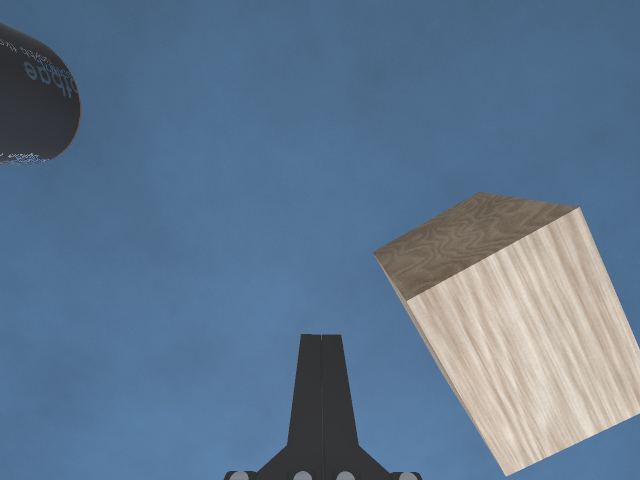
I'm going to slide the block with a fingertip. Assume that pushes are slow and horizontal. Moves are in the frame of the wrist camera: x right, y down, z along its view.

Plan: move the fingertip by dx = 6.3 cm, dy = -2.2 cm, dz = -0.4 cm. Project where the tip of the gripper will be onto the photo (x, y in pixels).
(487, 294)

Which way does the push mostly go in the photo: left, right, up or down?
right

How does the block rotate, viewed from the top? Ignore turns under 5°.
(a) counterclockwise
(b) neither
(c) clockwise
c
